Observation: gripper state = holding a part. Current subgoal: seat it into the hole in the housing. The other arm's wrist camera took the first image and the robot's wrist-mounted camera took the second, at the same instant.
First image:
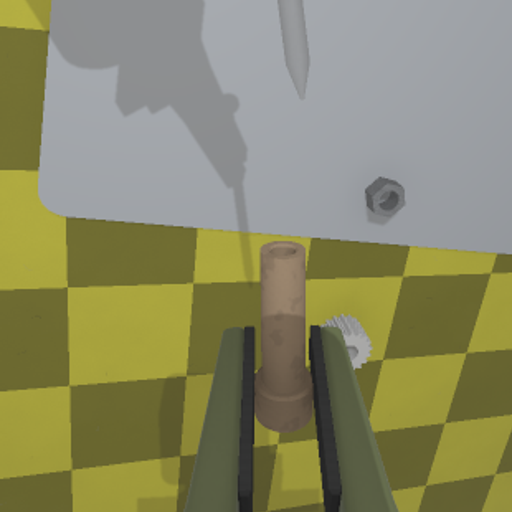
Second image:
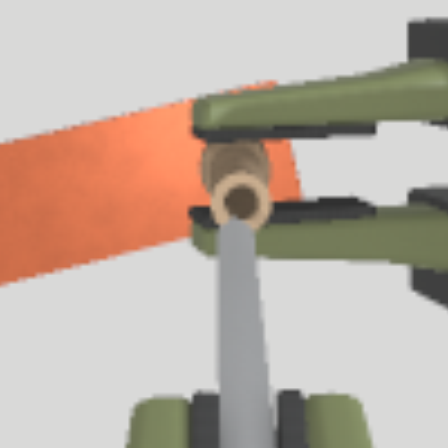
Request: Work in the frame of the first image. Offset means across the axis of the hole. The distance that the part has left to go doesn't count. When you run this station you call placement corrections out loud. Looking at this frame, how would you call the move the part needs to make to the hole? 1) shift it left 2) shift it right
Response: 1
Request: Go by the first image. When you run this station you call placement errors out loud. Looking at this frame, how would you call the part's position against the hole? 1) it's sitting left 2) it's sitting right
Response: 2
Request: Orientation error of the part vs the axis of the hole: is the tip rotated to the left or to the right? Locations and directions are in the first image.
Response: right
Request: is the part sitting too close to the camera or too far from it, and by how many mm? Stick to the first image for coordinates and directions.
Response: too far from the camera, 1.9 mm
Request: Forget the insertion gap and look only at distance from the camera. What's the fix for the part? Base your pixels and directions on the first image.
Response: Move it toward the camera.
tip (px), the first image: (302, 99)
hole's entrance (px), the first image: (282, 249)
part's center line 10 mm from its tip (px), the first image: (294, 40)
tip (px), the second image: (234, 219)
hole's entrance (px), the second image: (241, 203)
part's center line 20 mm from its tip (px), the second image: (238, 290)
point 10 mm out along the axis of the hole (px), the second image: (243, 219)
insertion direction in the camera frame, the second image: [-0.02, 0.05, 1.00]
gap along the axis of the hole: 26.4 mm
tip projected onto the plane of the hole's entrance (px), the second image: (228, 177)
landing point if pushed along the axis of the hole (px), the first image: (301, 245)
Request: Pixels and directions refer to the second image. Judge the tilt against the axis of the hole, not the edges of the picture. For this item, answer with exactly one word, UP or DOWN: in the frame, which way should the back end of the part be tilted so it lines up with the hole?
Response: UP
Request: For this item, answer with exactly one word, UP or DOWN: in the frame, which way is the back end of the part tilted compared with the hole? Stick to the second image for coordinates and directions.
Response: DOWN
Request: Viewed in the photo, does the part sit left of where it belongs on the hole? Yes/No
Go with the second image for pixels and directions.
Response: Yes
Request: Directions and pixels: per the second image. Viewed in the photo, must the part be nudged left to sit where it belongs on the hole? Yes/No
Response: No
